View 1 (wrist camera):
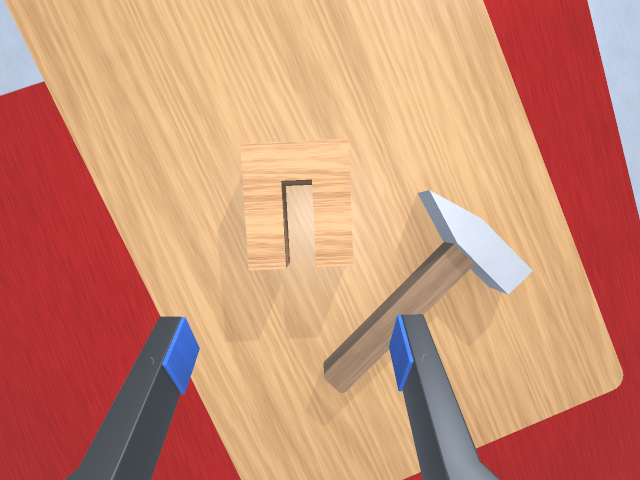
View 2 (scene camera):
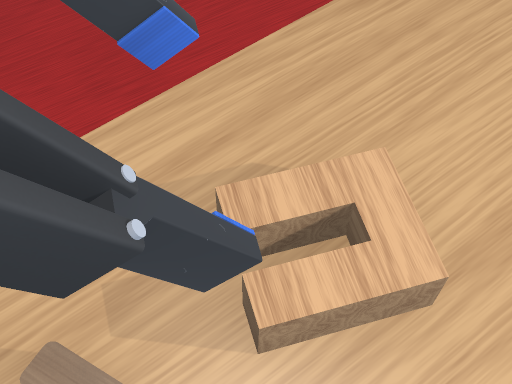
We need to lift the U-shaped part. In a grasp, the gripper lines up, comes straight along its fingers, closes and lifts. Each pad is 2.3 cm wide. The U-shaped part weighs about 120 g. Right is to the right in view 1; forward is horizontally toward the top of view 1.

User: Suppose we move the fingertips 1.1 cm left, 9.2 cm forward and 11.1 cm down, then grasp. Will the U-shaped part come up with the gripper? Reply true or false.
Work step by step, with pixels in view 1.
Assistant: Open fingertips: (234, 164) and (344, 163)
Their height above the table: 1.6 cm
Way in: a finger hits the U-shaped part at (350, 195).
Answer: false

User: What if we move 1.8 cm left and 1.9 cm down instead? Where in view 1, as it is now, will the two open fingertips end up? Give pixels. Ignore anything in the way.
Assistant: (172, 318) and (346, 317)

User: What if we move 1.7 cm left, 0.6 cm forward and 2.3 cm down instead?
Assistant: (177, 303) and (347, 302)

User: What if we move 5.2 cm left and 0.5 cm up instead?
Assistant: (61, 338) and (271, 336)

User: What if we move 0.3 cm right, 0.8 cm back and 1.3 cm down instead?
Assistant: (211, 338) and (391, 336)

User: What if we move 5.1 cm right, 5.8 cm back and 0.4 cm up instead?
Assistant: (311, 466) and (507, 463)

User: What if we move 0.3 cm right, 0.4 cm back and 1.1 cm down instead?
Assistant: (211, 331) and (393, 329)

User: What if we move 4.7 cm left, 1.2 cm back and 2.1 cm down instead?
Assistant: (117, 340) and (289, 339)

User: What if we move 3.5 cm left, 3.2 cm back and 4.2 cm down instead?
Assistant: (165, 359) and (313, 357)
